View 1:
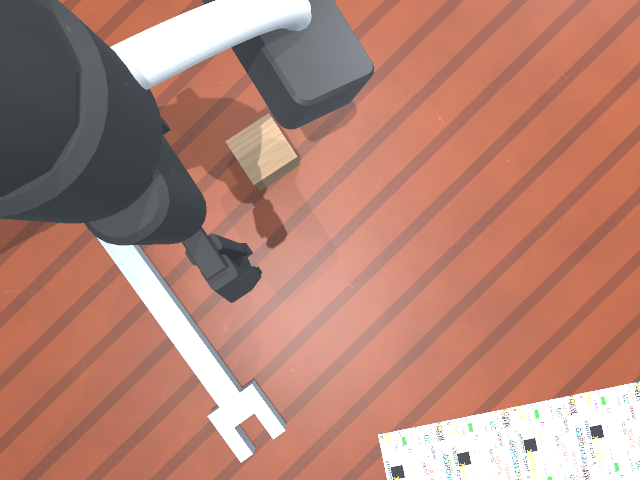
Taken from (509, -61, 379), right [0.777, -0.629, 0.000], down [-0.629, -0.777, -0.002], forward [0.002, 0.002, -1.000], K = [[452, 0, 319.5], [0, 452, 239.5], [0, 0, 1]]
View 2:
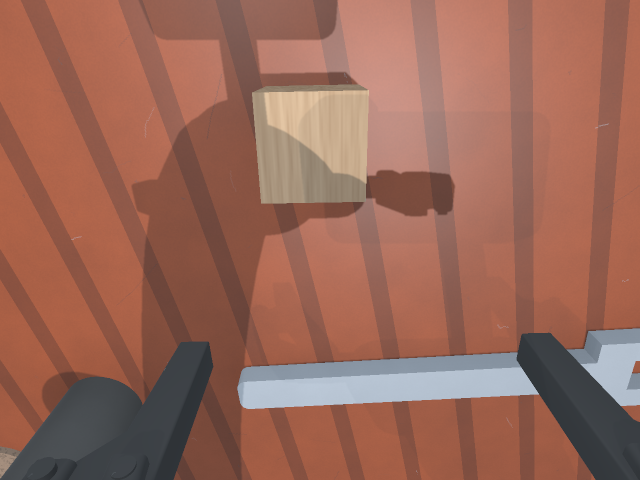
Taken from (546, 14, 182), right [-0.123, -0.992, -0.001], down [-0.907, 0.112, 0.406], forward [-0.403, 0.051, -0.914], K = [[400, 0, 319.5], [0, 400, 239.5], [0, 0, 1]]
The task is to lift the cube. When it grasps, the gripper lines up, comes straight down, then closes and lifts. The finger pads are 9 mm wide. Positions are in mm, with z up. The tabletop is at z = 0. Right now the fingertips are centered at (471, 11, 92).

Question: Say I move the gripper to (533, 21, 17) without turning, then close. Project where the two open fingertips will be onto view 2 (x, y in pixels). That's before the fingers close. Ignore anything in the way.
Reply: (197, 104) and (418, 97)

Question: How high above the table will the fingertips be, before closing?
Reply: 17 mm

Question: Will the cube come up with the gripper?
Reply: Yes.
